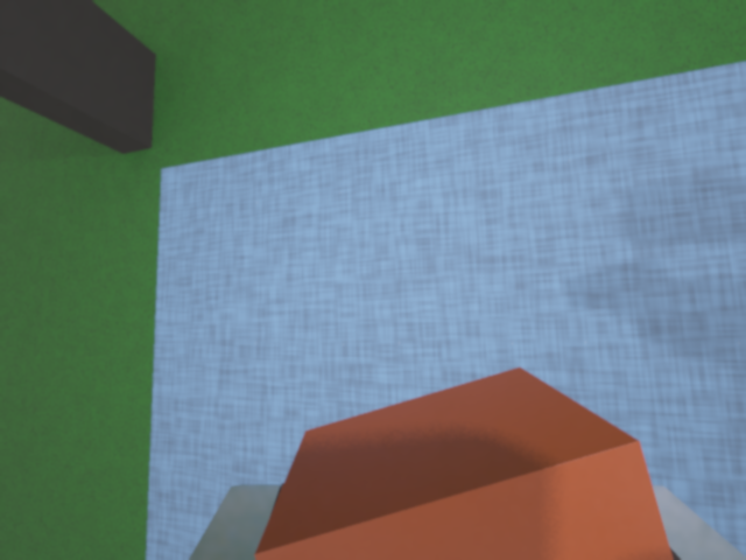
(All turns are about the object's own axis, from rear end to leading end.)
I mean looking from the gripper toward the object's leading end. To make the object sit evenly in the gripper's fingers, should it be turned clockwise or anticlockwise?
Clockwise
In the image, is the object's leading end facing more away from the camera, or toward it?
Away
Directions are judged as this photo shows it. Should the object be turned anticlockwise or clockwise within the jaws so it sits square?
Clockwise
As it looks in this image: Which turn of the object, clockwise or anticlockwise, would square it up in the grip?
Clockwise
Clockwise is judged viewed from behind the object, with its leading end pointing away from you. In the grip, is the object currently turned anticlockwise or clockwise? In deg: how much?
Anticlockwise, 17°
